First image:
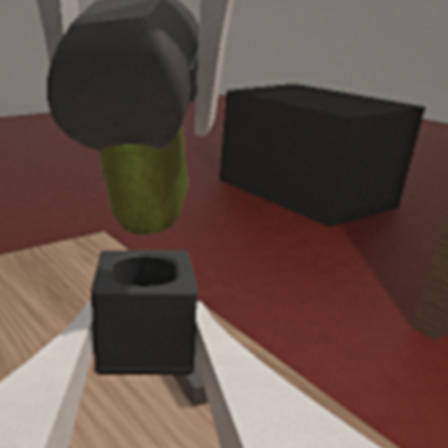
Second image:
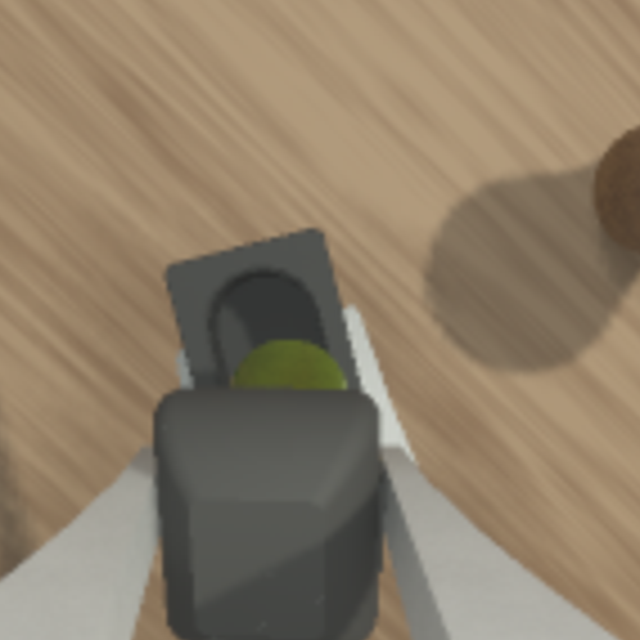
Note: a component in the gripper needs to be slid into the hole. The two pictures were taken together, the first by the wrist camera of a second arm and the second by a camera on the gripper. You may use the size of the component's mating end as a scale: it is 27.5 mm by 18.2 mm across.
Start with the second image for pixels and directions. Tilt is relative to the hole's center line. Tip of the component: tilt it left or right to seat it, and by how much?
Left by 3.7°
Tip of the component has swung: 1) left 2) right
2
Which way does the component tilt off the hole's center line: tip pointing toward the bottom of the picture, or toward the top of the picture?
up
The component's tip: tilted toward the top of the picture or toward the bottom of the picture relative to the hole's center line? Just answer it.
up
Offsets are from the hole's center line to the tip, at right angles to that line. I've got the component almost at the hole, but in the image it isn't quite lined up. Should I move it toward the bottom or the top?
top
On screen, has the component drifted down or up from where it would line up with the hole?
Down
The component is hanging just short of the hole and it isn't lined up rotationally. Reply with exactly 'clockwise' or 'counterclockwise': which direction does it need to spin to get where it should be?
counterclockwise
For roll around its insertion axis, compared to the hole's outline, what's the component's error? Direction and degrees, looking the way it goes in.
Clockwise 14.3°
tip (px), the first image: [152, 209]
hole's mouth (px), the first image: [144, 268]
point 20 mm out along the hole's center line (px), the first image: [144, 202]
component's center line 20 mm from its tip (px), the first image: [141, 139]
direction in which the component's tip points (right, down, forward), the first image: [0.15, 0.75, 0.65]
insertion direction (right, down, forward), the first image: [0.00, 0.92, 0.38]
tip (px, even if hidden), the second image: [292, 410]
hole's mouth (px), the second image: [268, 351]
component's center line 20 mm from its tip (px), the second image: [280, 466]
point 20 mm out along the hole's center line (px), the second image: [263, 353]
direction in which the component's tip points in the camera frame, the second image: [0.09, -0.41, 0.91]
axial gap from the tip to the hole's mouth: 20.2 mm
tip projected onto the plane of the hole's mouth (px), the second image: [294, 402]
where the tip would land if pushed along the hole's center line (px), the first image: [152, 280]
